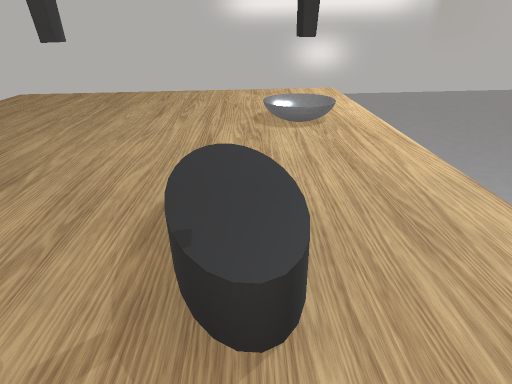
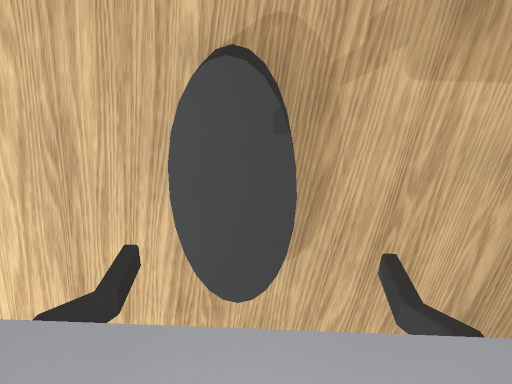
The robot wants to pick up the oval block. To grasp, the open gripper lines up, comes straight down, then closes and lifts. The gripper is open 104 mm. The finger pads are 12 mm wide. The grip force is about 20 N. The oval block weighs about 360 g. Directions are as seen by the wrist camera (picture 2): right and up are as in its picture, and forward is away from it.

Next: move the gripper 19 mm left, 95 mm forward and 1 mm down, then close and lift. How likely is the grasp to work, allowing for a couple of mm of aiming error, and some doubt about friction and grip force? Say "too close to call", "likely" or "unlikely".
too close to call

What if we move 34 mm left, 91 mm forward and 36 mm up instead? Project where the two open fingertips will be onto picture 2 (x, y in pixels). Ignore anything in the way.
(126, 179) and (286, 184)

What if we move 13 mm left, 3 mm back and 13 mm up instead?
(107, 226) and (351, 235)
